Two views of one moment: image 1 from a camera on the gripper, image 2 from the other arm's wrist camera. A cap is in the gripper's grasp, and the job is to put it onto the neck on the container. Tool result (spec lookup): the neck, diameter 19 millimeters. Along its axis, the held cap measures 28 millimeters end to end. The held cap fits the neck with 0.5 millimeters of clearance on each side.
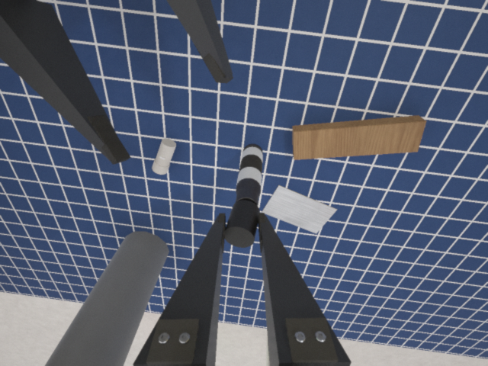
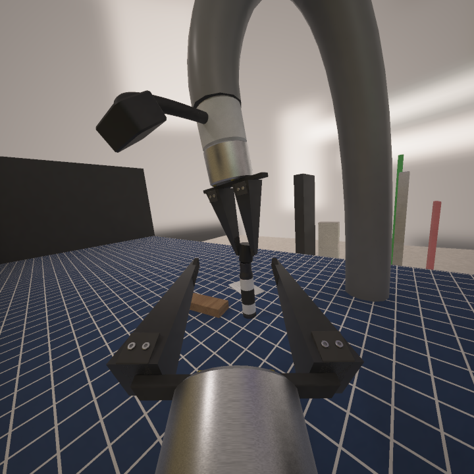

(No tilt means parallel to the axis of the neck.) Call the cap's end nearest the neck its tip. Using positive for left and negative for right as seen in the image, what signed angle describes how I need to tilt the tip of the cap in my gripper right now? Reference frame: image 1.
6°
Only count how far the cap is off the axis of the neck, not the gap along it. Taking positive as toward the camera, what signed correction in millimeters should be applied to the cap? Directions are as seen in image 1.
+2 mm
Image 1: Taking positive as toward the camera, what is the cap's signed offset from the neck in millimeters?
-2 mm
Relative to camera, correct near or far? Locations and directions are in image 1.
Near
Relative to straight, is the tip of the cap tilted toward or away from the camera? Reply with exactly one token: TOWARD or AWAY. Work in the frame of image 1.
TOWARD
